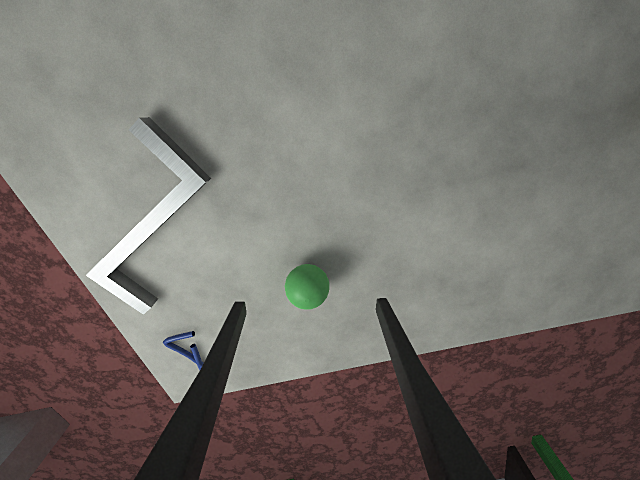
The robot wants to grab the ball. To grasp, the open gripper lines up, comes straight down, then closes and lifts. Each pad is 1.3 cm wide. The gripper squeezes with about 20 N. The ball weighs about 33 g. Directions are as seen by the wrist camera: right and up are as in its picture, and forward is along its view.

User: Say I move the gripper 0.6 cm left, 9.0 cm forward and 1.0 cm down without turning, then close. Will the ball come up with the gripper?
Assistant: No

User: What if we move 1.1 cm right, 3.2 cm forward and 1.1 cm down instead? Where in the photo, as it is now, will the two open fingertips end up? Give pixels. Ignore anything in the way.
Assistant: (270, 311) and (381, 309)

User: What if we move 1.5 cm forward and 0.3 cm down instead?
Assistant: (251, 306) and (371, 303)
